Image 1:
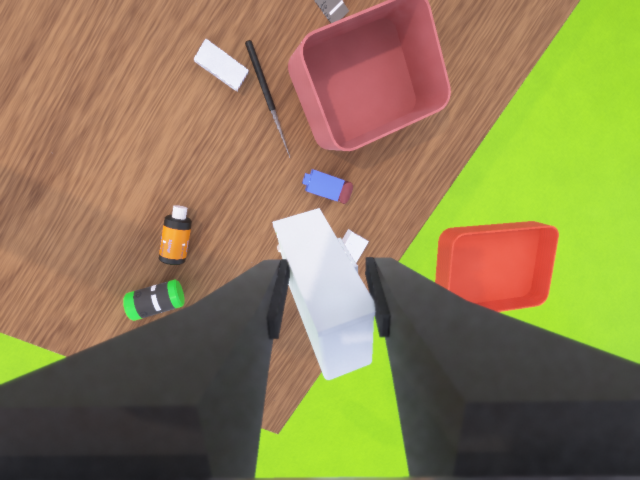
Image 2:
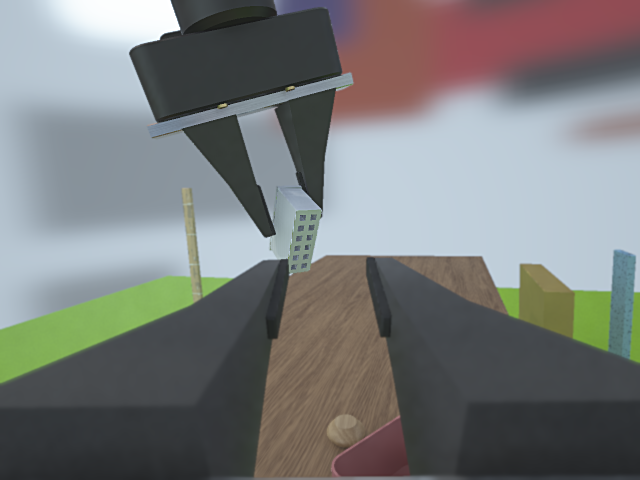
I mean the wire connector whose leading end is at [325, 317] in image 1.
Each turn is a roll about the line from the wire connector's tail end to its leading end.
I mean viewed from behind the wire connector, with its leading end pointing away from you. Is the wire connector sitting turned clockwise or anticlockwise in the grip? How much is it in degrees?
20 degrees anticlockwise
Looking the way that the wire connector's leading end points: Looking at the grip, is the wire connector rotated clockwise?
no
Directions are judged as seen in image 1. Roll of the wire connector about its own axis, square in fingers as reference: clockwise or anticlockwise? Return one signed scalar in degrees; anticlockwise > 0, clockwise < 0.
+20
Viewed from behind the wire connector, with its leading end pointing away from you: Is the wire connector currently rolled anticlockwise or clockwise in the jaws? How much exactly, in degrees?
20 degrees anticlockwise
